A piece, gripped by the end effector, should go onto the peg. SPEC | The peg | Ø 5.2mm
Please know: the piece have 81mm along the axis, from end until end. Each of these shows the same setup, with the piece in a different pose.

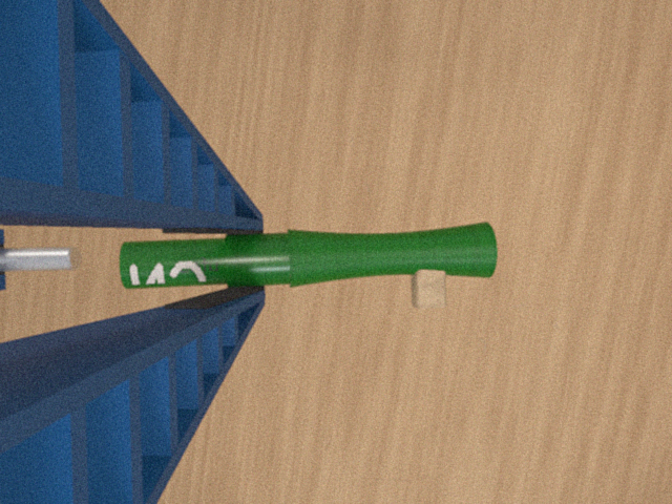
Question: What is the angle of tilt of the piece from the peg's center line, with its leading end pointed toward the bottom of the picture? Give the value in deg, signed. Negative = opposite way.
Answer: 1
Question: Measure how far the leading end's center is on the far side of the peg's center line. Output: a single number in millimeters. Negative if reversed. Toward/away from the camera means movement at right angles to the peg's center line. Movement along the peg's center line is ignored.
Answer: 0.4
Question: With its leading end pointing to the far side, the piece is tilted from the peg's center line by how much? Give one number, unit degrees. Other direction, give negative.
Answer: -15
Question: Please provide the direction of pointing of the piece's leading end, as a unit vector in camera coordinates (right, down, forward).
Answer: [-0.99, 0.04, -0.12]

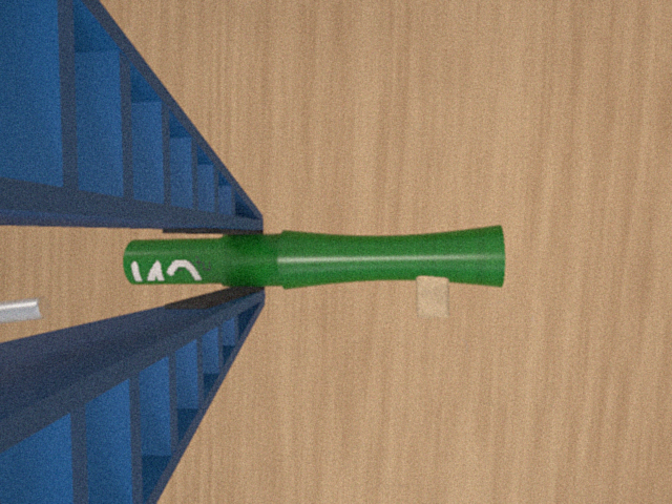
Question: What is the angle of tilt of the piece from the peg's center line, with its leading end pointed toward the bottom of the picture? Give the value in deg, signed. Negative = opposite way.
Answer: -6
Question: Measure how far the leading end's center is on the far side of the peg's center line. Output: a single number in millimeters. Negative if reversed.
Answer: 2.8
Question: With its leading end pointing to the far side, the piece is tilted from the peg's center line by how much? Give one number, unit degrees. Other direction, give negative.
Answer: 0
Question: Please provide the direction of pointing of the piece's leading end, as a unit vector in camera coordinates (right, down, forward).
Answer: [-0.99, 0.02, 0.14]

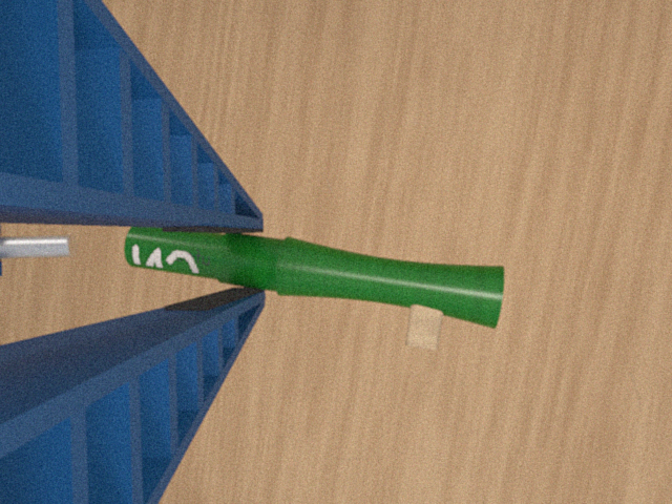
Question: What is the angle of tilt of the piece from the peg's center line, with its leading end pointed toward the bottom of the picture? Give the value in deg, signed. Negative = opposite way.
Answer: -9
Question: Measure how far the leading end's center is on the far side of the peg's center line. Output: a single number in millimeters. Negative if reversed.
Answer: -2.1
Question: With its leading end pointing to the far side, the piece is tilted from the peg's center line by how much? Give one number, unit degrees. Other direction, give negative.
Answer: 7
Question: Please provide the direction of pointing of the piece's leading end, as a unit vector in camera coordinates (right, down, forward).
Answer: [-0.98, -0.14, 0.16]

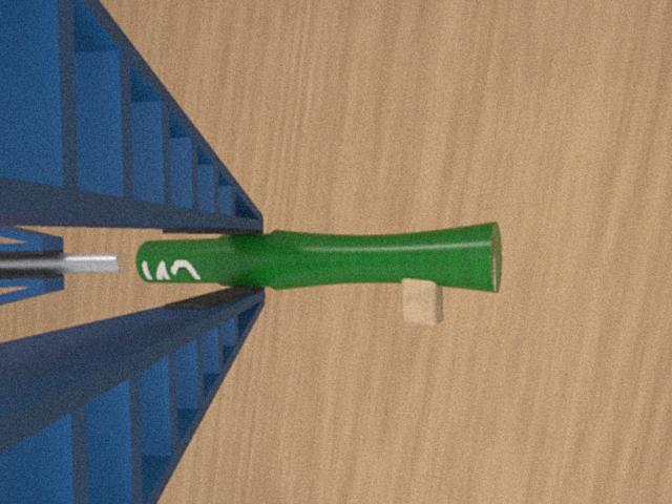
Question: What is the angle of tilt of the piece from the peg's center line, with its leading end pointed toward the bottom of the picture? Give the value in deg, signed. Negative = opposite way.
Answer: 0
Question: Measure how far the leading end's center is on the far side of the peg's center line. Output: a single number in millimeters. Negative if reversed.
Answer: -1.4
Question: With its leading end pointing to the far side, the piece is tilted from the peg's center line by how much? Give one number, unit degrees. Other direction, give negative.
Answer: 10
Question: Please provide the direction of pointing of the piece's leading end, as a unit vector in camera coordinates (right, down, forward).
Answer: [-0.91, 0.02, 0.41]

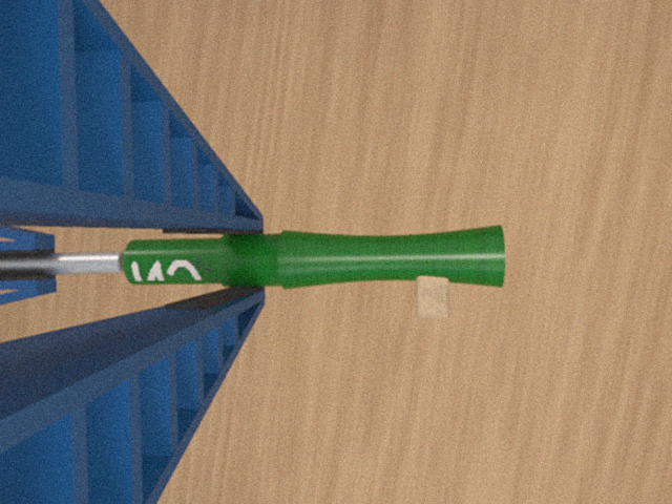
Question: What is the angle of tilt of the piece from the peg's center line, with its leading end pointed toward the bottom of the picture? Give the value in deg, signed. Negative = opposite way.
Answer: 0
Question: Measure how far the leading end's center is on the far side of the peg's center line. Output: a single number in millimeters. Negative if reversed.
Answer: 0.0
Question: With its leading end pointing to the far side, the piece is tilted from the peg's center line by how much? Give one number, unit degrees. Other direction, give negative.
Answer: 0
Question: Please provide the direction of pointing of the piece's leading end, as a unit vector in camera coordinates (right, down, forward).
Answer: [-0.99, 0.02, 0.14]

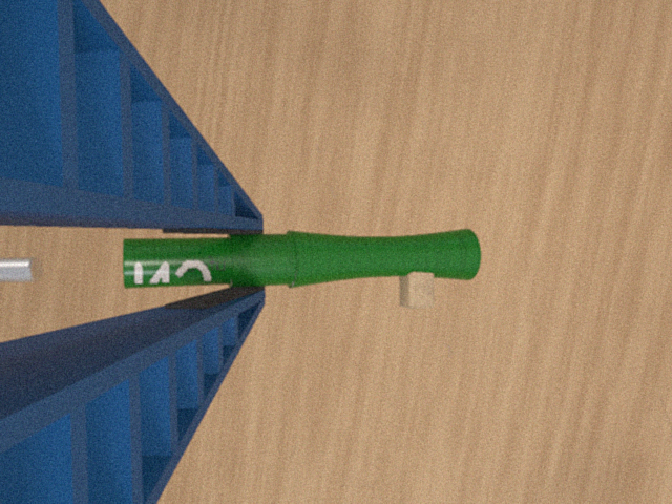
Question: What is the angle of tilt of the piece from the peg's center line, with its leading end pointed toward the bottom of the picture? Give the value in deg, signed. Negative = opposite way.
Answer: 1
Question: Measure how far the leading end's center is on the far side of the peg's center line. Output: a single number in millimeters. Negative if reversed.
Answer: 1.3
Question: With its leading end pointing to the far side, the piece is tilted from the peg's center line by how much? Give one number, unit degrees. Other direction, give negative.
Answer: -22
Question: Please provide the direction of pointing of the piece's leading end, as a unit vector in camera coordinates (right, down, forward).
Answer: [-0.95, 0.02, -0.32]

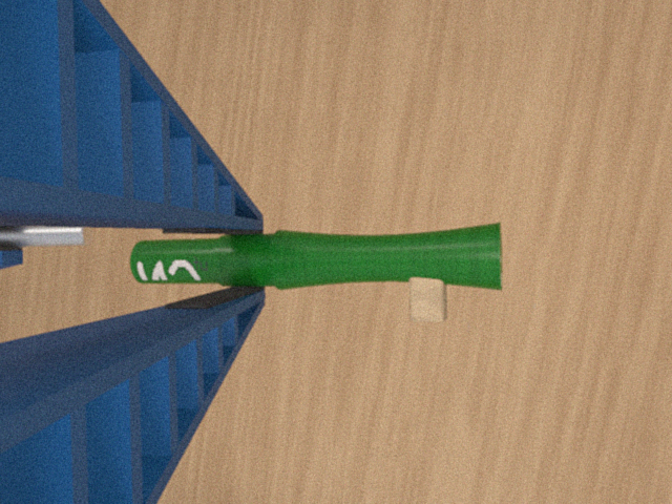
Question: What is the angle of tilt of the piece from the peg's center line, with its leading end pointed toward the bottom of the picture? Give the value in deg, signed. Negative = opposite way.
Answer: 0
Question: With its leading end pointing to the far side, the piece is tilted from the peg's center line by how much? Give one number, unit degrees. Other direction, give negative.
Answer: 11
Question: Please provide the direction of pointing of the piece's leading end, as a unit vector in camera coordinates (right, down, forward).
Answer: [-0.95, 0.02, 0.31]

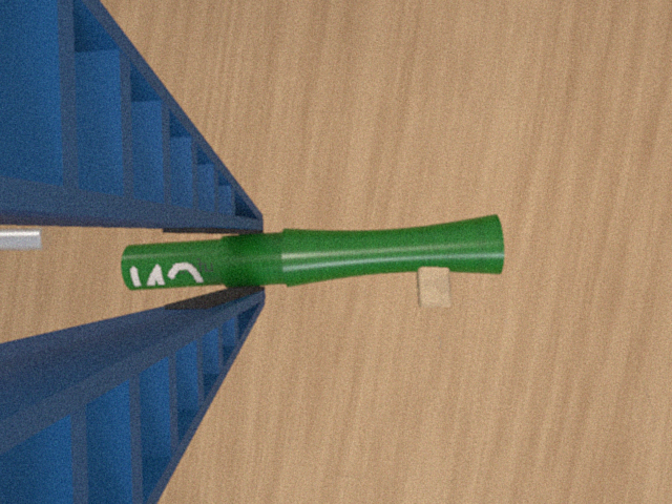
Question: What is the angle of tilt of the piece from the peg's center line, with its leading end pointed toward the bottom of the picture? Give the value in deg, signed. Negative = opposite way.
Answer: 3
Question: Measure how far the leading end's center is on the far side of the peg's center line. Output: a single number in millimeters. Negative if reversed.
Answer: -0.1
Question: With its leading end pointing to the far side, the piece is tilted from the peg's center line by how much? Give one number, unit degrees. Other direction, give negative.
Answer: -1
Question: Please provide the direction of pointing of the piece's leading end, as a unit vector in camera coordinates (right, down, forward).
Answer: [-1.00, 0.06, 0.06]
